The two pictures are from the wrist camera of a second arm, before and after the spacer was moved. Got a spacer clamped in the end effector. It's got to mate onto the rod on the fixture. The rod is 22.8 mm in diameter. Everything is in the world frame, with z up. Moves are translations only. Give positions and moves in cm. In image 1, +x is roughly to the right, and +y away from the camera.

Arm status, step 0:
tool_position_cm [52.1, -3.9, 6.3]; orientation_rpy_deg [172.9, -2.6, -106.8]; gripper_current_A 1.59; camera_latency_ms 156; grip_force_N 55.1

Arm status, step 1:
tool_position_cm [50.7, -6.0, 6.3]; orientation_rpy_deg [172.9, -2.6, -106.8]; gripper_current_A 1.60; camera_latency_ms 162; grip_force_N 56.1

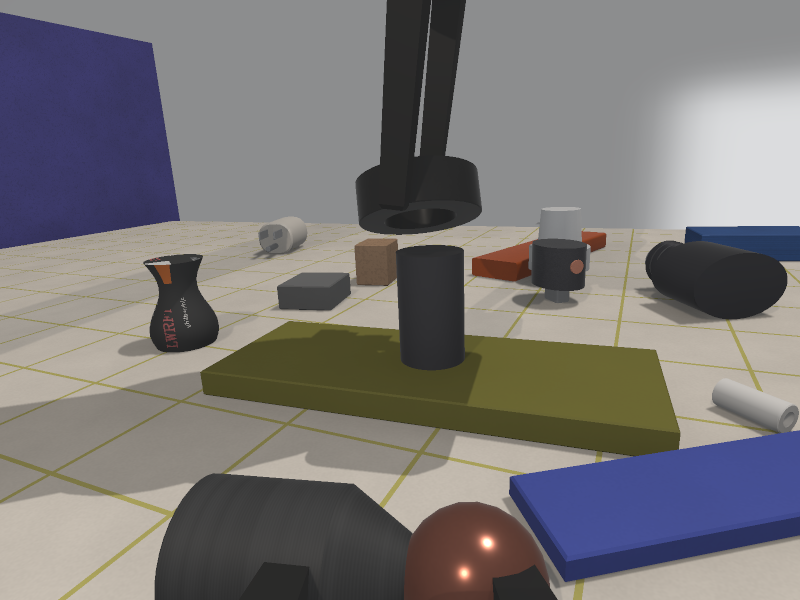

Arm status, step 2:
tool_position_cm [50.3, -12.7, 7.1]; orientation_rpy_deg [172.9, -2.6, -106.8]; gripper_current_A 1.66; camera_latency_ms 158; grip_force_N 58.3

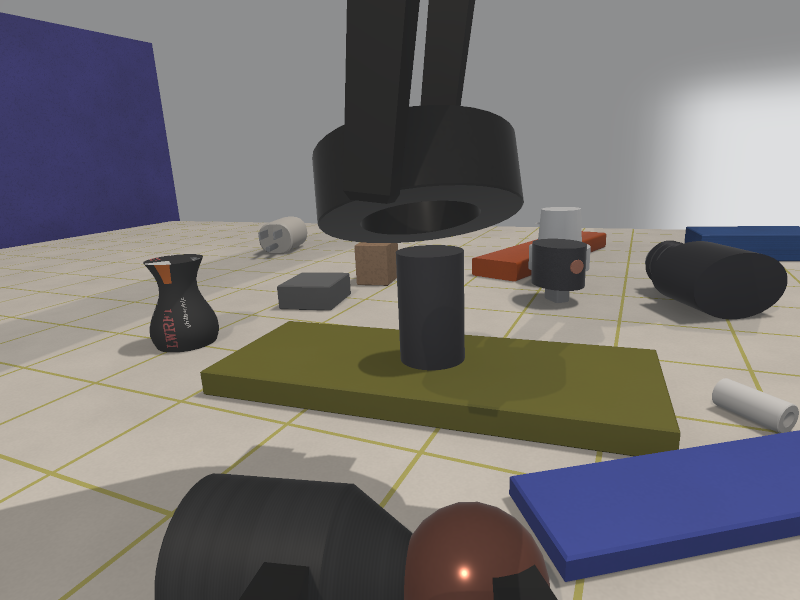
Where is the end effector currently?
[50.3, -12.7, 7.1]
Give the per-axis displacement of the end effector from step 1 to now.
[-0.4, -6.7, 0.8]
